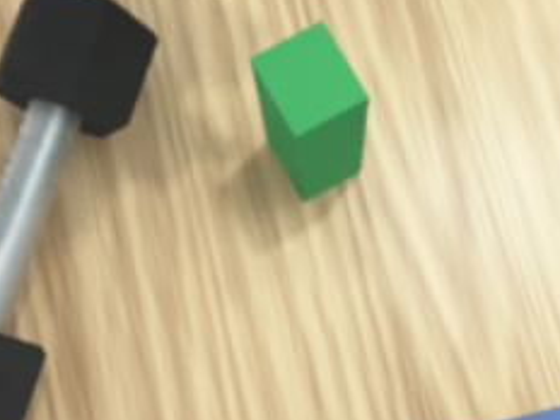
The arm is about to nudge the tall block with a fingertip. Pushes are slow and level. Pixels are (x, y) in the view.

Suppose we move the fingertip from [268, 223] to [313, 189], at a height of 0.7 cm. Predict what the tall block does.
It slides, and turns counterclockwise by about 25° (seen from above).
